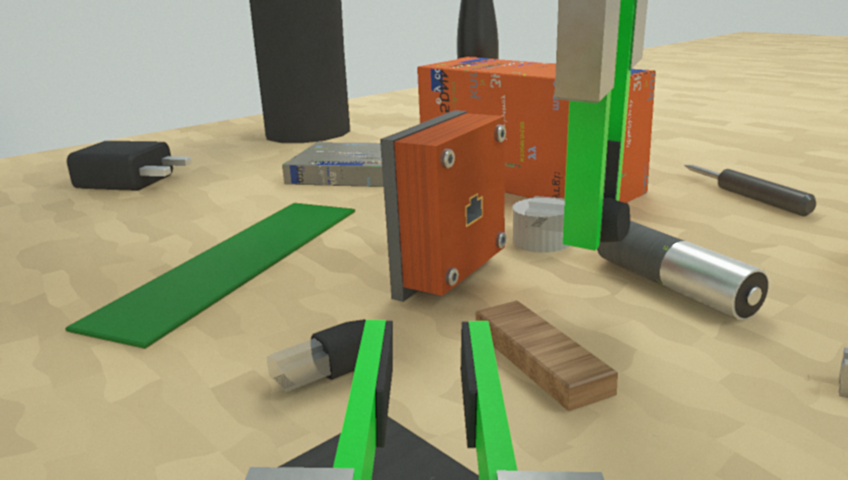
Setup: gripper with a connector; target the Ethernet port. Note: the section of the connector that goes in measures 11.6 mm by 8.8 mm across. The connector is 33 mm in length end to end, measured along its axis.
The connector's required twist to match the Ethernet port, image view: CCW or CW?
CW
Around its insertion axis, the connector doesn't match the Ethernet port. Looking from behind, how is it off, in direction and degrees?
Counter-clockwise by 6°
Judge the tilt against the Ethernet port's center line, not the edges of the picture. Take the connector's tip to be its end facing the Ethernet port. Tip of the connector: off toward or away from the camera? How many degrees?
Away, 4°
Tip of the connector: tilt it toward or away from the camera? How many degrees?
Toward, 4°
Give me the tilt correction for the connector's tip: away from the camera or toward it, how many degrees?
Toward the camera, 4°
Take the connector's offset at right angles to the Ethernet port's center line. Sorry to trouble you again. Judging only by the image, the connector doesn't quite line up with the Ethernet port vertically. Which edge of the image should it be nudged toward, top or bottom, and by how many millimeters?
Bottom, 2.6 mm
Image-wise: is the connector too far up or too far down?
Too far up
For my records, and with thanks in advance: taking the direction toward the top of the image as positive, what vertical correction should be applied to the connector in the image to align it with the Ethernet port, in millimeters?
-2.6 mm
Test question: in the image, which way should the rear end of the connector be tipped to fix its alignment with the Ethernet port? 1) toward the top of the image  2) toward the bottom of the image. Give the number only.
2
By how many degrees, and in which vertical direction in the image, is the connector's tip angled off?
2° down
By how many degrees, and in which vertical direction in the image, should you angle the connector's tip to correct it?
2° up
